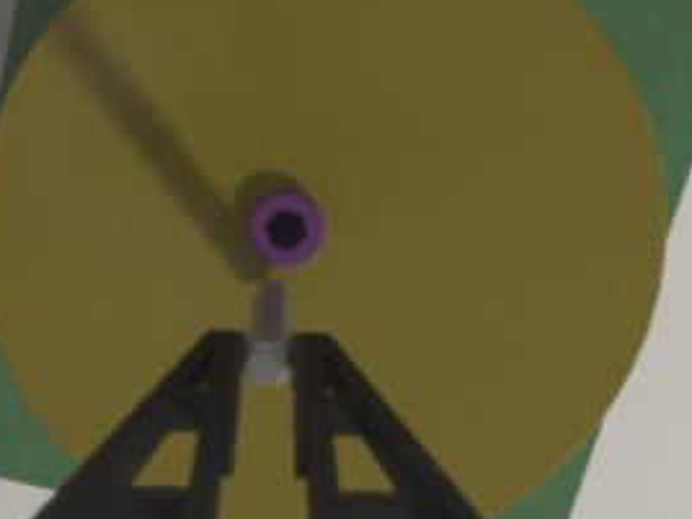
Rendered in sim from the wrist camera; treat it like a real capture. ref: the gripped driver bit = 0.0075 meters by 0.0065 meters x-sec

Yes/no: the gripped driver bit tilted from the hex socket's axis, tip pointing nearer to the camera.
no
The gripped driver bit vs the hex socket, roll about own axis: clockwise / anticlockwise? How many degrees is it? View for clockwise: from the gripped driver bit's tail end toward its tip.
13 deg anticlockwise
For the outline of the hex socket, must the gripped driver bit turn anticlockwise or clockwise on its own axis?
clockwise
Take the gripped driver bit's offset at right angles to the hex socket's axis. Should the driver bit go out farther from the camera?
No
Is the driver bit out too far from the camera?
Yes
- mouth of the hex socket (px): (286, 230)
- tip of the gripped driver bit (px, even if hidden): (273, 297)
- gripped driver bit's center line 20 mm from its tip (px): (270, 327)
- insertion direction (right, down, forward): [-0.01, -0.23, 0.97]
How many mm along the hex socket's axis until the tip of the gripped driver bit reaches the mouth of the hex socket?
Can't tell exactly when looking along the axis: about 0 to 8 mm. A side view would settle it.
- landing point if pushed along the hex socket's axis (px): (273, 296)
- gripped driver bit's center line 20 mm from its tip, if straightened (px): (273, 333)
